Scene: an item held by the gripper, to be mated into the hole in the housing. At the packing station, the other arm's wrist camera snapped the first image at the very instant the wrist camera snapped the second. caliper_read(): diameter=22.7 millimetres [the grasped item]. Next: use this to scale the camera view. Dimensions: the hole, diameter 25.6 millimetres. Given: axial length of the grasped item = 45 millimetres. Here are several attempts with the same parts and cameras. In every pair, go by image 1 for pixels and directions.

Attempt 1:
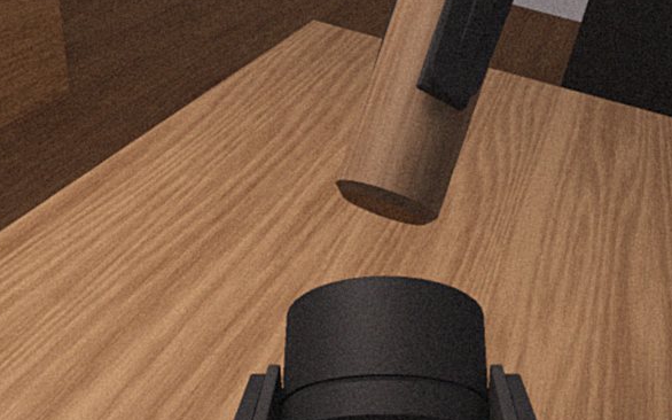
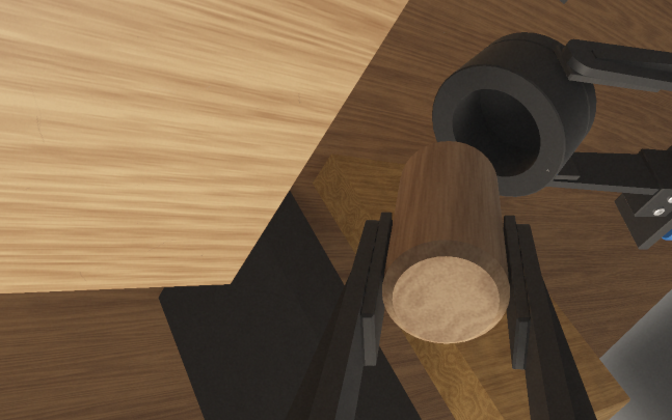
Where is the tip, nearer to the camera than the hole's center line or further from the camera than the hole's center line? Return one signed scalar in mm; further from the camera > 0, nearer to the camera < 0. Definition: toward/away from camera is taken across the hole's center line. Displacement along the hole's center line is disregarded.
0.0
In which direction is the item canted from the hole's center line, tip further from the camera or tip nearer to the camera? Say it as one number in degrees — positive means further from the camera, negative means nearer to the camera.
22
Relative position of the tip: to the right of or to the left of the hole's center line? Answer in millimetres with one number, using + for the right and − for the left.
-0.3
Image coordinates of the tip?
(383, 209)
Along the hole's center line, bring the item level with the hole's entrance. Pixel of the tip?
(383, 319)
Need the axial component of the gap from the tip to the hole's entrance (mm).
25.1

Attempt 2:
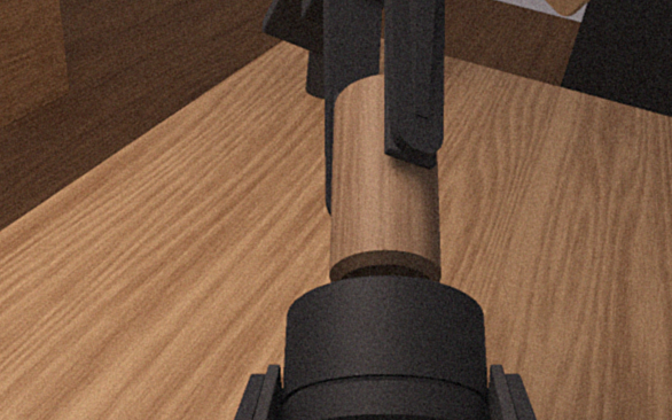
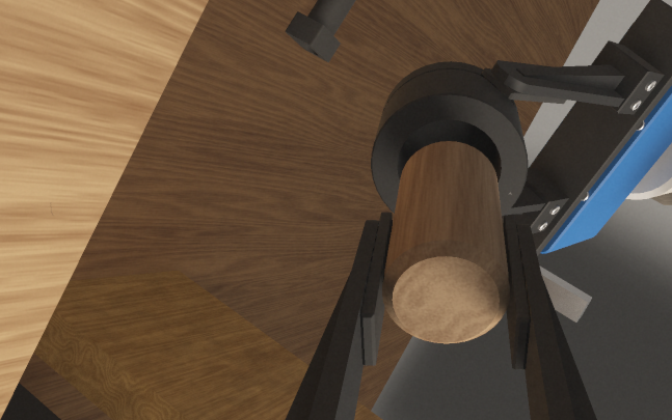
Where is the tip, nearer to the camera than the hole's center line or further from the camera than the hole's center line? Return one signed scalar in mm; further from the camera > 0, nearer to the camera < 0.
0.0
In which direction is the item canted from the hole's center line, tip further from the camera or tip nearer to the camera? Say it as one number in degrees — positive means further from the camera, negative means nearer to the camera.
0
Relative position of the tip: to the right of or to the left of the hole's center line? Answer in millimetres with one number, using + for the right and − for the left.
0.0
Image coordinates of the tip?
(385, 286)
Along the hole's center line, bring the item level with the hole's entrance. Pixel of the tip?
(385, 319)
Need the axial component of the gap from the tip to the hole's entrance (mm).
7.3

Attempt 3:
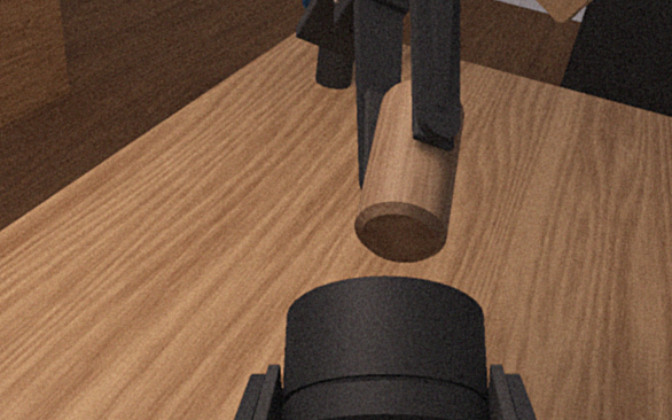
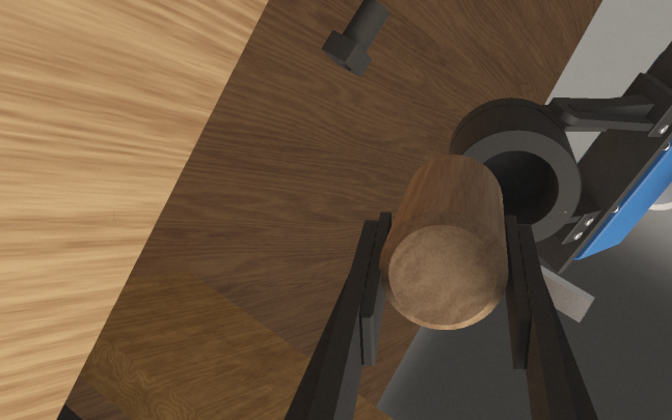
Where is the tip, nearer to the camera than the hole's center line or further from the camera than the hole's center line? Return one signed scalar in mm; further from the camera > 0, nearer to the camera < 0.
22.0
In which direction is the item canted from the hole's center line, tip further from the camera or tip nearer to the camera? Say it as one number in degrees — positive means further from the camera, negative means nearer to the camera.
-8
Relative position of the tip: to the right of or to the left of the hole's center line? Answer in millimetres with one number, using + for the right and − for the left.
3.1
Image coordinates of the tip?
(399, 239)
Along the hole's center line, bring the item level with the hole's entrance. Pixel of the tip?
(400, 358)
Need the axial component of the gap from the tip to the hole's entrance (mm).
30.6

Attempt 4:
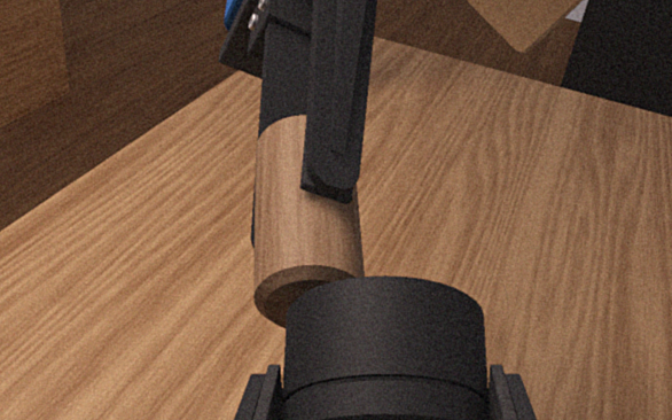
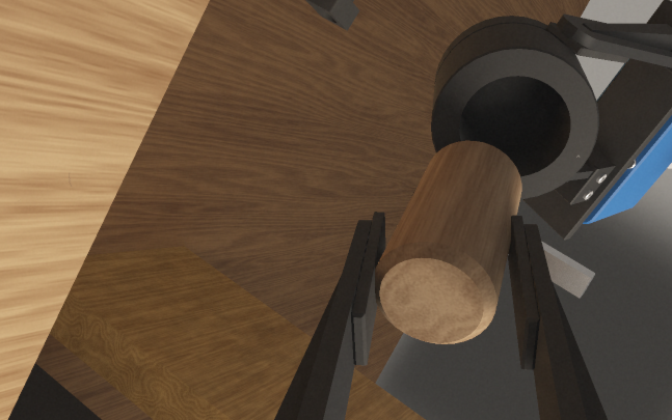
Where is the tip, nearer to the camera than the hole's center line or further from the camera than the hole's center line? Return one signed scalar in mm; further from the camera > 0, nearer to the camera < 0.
2.7
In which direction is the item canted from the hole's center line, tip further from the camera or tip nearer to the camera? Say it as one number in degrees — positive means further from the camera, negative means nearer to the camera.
-10
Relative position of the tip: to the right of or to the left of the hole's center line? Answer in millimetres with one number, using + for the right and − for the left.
-14.9
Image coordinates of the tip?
(310, 307)
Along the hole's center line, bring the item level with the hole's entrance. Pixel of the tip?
(310, 323)
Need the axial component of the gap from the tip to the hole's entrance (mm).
3.4

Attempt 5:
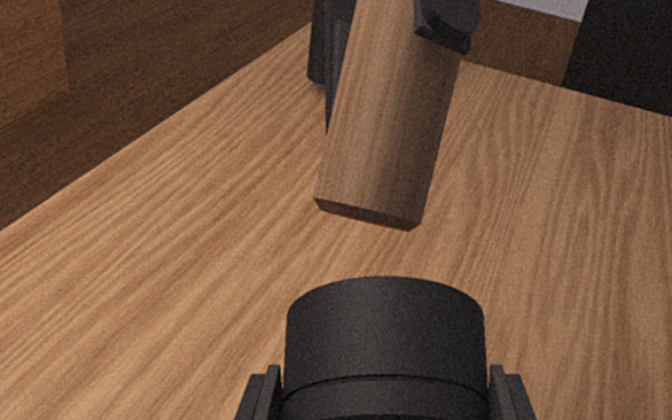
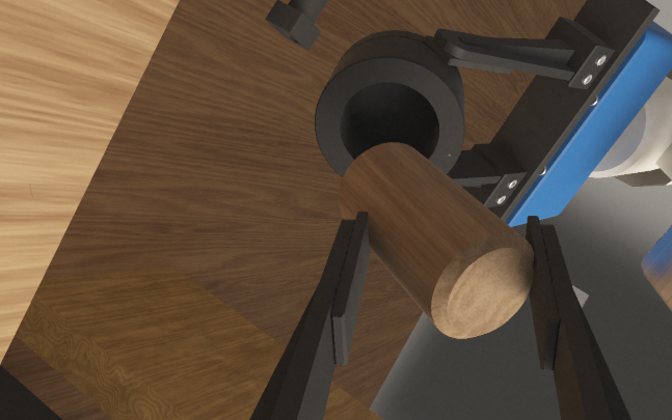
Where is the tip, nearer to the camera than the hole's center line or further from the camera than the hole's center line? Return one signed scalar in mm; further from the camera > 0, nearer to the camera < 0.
-2.0
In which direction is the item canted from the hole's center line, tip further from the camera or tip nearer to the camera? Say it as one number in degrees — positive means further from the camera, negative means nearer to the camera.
29
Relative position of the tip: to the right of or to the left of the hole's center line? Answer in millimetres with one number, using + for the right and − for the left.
-4.2
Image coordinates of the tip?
(364, 221)
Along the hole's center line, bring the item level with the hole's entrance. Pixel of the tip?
(363, 315)
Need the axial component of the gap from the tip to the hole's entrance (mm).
21.1

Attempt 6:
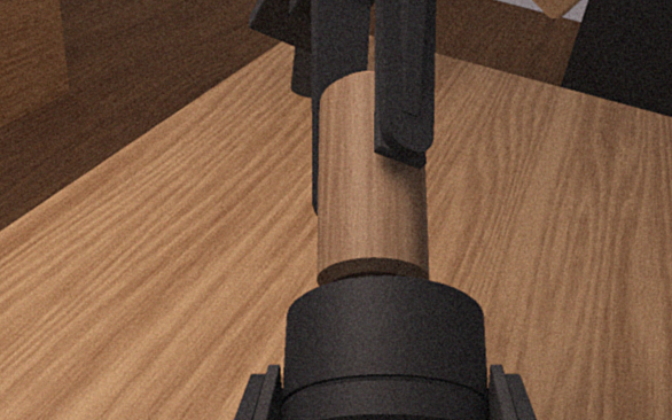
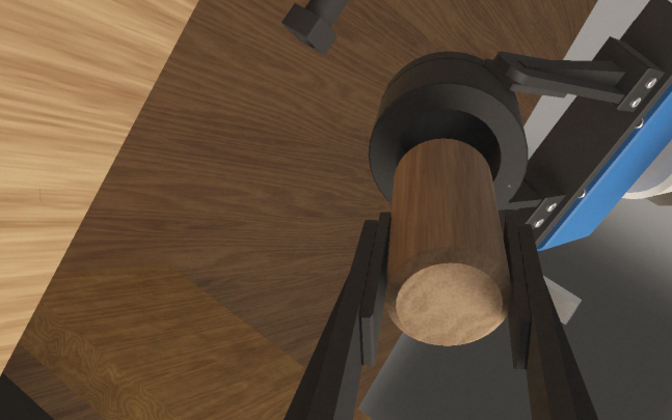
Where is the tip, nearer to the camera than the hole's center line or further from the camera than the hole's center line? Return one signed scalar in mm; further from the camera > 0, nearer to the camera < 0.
-0.1
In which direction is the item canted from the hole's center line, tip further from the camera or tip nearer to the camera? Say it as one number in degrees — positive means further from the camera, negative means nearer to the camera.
4
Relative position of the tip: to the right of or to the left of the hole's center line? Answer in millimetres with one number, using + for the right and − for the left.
-2.4
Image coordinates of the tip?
(373, 290)
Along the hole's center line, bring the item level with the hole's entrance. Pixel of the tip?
(373, 319)
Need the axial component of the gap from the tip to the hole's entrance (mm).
6.3
